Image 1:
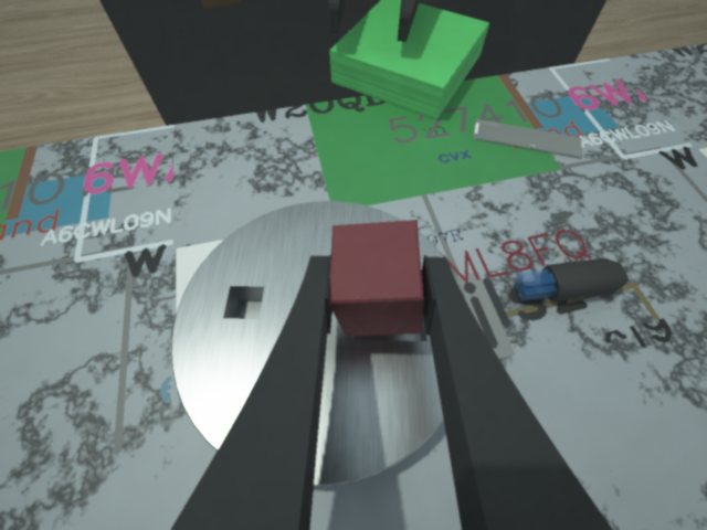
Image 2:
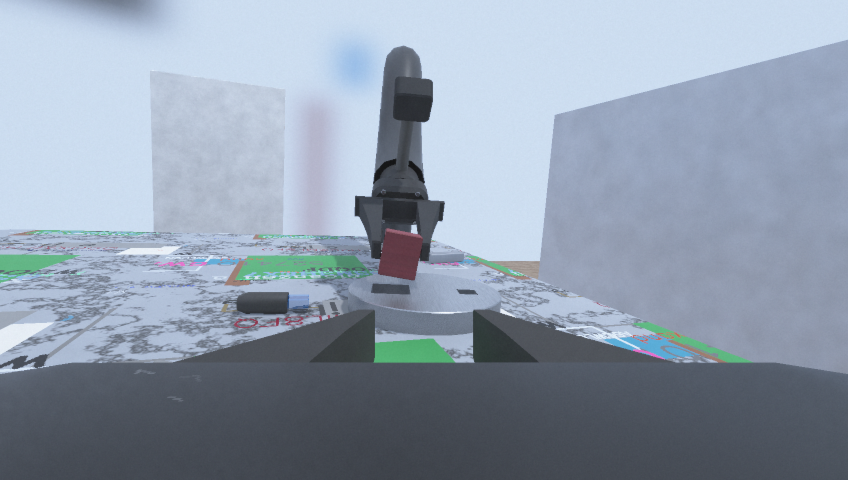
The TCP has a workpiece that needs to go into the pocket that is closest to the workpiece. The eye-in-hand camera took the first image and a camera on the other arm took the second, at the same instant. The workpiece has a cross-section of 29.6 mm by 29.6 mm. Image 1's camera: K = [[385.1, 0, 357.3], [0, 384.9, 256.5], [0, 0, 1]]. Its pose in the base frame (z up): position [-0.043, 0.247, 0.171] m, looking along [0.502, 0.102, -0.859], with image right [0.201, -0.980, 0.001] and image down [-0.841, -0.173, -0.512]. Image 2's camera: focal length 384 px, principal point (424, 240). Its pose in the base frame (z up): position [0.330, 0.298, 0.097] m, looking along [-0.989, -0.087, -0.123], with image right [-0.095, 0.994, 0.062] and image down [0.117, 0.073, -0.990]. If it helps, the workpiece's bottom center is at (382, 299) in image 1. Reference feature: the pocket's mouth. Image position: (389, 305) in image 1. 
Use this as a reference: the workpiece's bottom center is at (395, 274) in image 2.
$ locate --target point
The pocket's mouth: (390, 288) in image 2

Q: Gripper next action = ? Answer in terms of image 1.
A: Swing the workpiece's back end 7° to the right and 3° away from the viewer, pivoting on its bottom. Move the workpiece 3.0 mm to the right and 3.2 mm away from the viewer. Then guide it straight in.
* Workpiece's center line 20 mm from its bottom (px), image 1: (378, 278)
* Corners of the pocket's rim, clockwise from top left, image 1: (354, 273), (422, 275), (427, 341), (352, 339)
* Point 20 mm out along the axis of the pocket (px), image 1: (392, 285)
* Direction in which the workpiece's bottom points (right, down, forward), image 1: [0.14, 0.48, 0.87]
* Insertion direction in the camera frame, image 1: [0.00, 0.51, 0.86]
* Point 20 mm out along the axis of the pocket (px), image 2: (392, 264)
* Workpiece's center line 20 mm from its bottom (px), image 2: (400, 250)
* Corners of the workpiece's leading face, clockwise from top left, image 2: (379, 268), (411, 274), (413, 280), (378, 274)
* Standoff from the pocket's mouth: 11.7 mm
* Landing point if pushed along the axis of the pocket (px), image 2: (395, 288)
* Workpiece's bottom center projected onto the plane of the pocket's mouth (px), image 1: (381, 311)

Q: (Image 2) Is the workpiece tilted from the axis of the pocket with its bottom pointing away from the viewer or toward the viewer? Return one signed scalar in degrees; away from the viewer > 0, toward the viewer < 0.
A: -2

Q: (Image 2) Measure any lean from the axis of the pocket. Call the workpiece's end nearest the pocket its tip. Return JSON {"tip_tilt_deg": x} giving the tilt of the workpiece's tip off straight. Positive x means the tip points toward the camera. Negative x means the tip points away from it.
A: {"tip_tilt_deg": 2}
